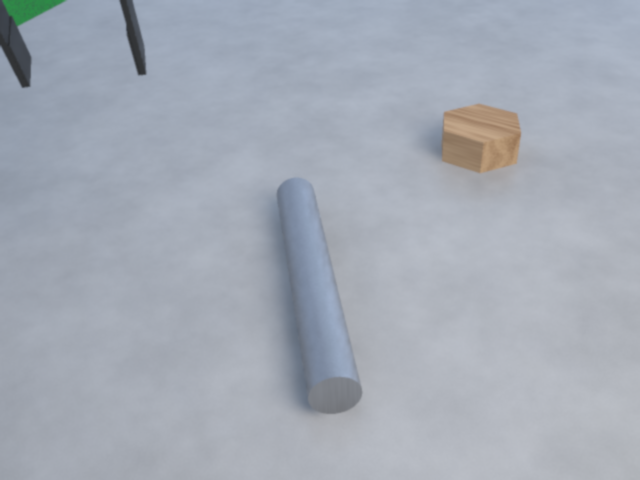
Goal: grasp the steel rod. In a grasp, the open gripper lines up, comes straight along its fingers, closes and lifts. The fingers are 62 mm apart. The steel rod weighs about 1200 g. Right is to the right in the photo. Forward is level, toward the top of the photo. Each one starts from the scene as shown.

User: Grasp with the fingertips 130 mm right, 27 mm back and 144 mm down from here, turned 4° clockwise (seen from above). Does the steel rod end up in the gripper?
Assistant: Yes.

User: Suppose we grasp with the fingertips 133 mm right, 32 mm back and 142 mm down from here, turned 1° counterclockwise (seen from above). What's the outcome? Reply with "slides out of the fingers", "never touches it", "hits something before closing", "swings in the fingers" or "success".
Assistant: success

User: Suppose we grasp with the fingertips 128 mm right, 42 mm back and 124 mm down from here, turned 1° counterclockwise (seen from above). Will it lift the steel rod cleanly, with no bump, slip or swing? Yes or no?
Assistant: No

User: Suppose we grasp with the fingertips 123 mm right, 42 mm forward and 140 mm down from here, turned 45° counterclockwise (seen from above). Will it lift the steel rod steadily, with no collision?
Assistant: No.

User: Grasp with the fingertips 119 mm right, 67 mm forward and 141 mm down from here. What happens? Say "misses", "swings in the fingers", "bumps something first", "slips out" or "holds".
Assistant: swings in the fingers

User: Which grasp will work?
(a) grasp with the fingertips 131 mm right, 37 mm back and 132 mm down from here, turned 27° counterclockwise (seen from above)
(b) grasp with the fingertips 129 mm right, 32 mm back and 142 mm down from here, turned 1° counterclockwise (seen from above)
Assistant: (b)
